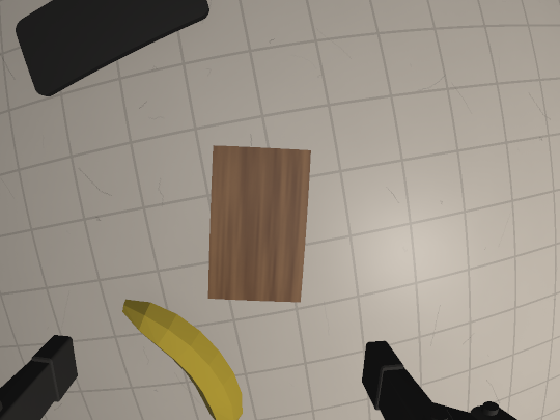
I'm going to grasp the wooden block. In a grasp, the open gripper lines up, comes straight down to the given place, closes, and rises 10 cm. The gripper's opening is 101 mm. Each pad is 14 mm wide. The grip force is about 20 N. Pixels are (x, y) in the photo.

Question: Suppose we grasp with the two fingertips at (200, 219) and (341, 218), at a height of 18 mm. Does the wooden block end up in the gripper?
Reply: Yes
